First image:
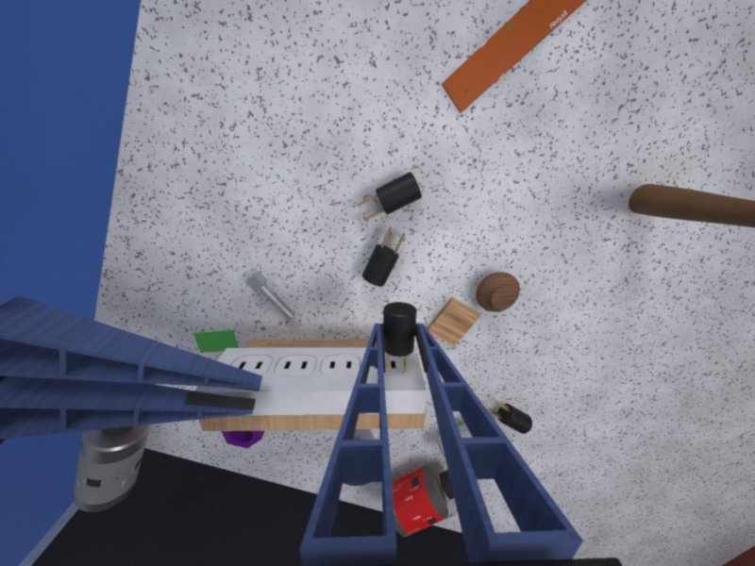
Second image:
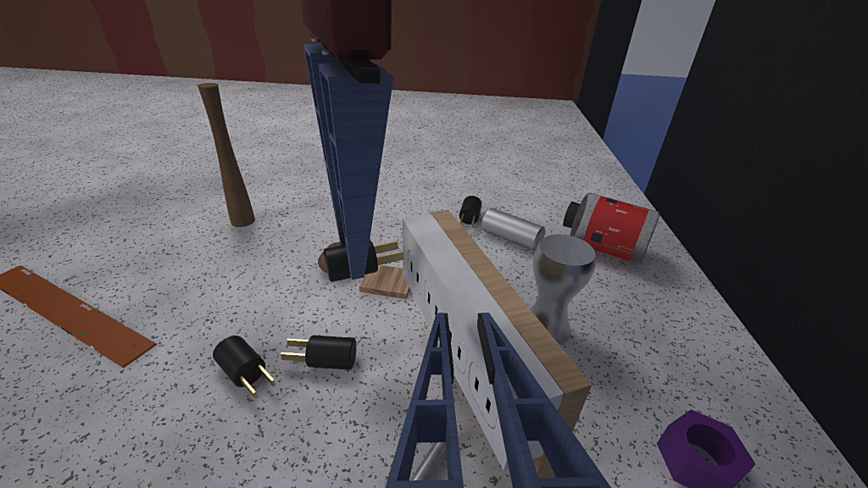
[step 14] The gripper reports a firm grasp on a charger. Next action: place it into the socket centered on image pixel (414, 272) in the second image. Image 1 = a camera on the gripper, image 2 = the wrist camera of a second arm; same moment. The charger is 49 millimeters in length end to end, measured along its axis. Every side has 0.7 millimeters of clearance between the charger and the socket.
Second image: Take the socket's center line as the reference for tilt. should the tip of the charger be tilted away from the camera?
yes
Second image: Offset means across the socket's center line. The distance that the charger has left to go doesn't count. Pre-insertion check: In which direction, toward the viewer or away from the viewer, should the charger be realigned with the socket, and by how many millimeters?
Away from the viewer, 3.7 mm
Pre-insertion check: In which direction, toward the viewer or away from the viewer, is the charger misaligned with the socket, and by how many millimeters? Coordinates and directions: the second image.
Toward the viewer, 3.7 mm
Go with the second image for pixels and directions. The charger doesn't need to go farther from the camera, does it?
Yes, it does.
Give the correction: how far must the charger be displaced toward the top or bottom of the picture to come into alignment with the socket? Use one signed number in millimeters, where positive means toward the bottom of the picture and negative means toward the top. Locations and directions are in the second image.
+16.7 mm
